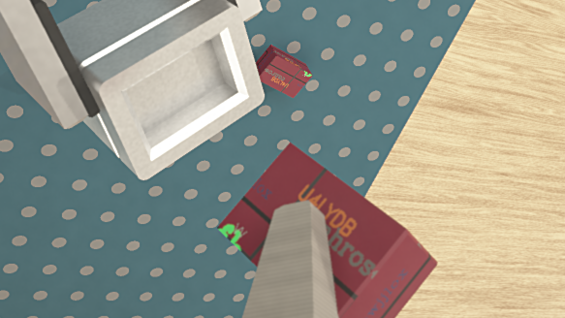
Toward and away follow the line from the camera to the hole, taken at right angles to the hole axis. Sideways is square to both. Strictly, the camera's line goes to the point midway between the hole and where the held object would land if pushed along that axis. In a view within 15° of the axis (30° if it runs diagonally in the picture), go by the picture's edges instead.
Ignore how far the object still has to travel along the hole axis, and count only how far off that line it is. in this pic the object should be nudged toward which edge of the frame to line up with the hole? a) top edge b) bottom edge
a
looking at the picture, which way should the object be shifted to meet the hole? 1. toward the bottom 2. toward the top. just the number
2
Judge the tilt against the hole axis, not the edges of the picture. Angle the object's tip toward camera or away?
toward
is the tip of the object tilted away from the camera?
yes
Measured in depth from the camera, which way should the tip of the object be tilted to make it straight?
Toward the camera
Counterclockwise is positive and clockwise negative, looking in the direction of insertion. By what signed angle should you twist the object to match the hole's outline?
-21°
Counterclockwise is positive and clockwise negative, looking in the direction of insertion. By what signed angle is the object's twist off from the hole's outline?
+21°
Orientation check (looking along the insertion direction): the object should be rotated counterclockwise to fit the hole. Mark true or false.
False
